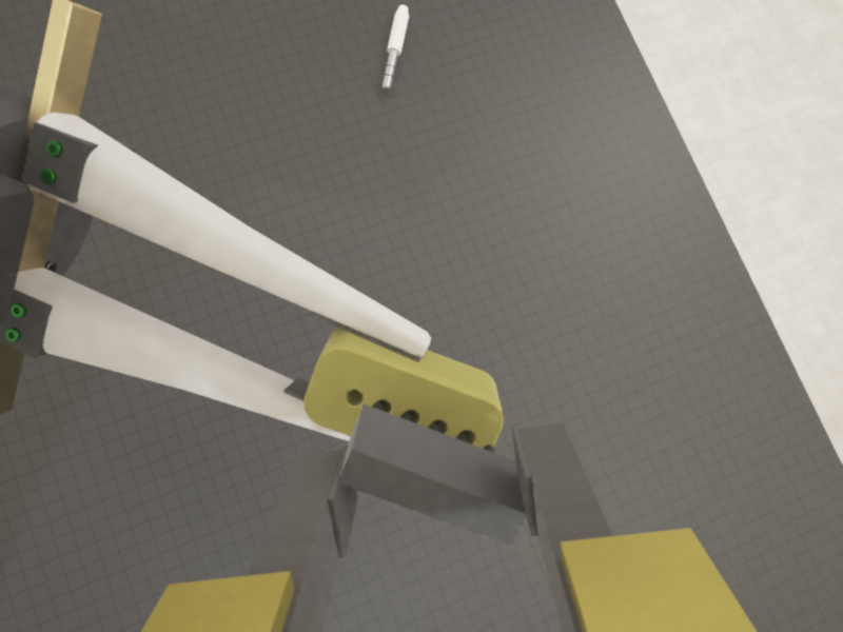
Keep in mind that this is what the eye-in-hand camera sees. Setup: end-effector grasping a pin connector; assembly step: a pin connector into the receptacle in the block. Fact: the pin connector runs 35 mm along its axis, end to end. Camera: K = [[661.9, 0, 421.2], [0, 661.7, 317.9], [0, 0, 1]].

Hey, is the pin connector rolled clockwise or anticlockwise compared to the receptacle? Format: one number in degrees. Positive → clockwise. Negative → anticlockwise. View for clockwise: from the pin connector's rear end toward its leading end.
1
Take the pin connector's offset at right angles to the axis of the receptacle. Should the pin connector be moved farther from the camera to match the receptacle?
No
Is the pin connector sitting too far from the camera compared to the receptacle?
Yes
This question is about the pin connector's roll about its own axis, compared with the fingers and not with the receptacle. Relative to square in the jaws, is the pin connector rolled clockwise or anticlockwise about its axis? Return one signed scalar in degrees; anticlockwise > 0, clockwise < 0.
-30
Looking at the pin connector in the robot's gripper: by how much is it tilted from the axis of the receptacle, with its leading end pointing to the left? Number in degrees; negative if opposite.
0
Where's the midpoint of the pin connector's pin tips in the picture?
[433, 429]
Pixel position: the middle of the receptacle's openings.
[410, 418]
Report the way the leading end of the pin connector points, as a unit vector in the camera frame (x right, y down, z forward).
[0.02, -0.27, 0.96]
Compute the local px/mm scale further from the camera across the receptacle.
3.5
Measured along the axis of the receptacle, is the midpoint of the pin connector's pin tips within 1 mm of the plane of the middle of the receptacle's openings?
Yes
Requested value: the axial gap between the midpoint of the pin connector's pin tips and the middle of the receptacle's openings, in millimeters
0
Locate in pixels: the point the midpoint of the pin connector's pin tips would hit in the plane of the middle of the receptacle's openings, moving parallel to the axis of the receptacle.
[433, 429]
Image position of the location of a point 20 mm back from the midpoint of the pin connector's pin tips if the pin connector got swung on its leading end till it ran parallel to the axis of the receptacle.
[433, 465]
